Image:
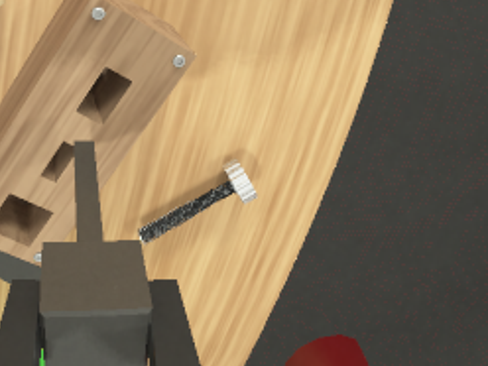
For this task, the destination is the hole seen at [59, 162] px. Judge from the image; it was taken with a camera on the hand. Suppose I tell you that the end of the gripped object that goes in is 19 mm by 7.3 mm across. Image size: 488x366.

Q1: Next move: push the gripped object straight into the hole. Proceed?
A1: Not yet. Swing the gripped object's tail end 5 degrees right, pivoting on its tip. Twist it 32 degrees clockwise, as seen from its tail end. Shift the gripped object 9.6 mm left and 13.6 mm away from the camera. Then guide it straight in.

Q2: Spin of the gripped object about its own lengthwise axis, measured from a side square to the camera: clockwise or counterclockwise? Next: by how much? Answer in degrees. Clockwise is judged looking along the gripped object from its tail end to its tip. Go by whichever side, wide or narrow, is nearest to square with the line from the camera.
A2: Clockwise, 3 degrees
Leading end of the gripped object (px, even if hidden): [83, 161]
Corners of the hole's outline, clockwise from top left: [63, 141], [79, 148], [55, 182], [40, 175]
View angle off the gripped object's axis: 31 degrees
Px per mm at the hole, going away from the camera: 2.0
